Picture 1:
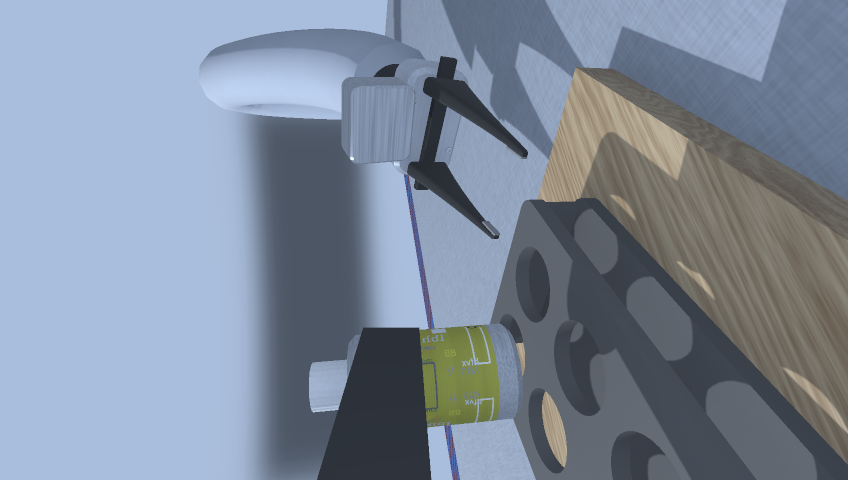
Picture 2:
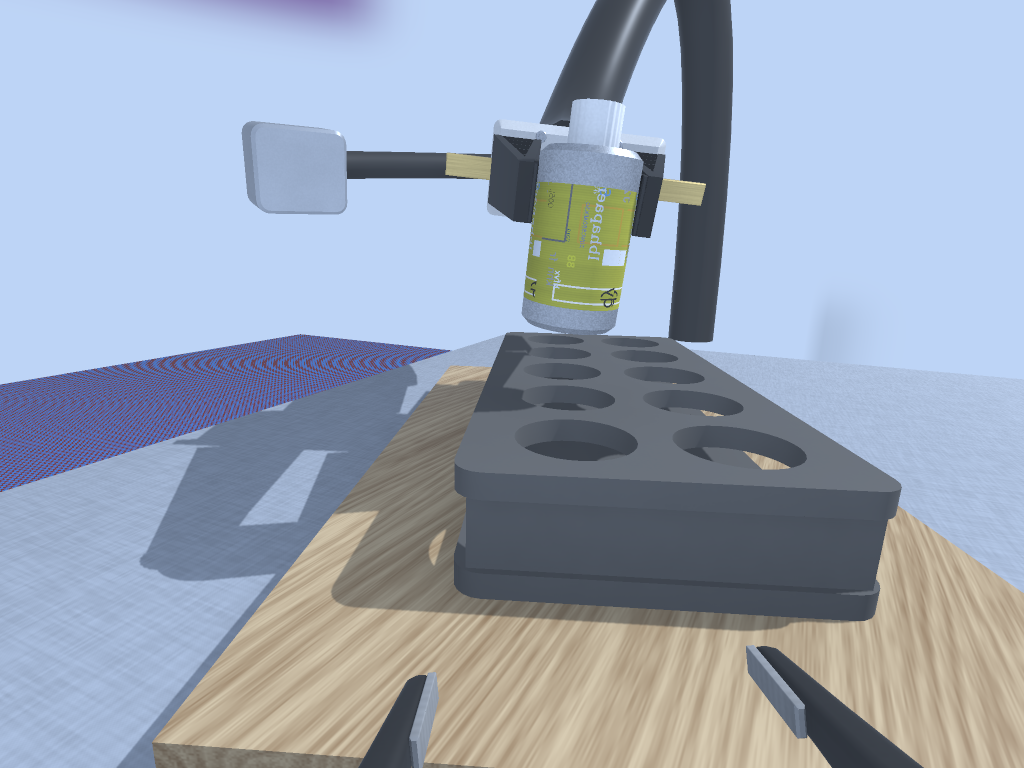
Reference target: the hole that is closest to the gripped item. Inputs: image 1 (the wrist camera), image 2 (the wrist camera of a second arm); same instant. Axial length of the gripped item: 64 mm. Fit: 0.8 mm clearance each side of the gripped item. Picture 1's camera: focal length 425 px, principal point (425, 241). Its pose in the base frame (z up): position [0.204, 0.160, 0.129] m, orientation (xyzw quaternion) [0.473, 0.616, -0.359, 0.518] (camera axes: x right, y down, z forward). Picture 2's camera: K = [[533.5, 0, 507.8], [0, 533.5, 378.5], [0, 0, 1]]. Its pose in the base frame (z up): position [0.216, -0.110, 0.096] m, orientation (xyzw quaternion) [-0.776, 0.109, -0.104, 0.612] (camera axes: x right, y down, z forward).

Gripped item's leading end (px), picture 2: (567, 324)
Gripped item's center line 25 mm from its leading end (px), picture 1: (435, 375)
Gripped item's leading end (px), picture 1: (510, 369)
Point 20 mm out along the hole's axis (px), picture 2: (570, 337)
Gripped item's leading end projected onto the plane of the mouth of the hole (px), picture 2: (563, 397)
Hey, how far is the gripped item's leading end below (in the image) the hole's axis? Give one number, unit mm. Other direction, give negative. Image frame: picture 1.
-2
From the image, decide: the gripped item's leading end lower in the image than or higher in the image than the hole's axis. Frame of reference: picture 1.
Higher
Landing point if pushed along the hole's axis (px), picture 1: (576, 361)
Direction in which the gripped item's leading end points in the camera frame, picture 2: [-0.11, 0.94, 0.31]
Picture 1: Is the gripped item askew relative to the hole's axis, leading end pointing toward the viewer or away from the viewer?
Toward
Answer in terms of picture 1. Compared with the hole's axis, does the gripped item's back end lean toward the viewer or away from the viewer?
Away
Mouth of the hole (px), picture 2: (567, 396)
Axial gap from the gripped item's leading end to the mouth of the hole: 24 mm
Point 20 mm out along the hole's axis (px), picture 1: (522, 373)
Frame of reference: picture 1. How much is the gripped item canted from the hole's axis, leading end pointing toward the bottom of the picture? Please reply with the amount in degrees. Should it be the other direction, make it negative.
1
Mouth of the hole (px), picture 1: (577, 366)
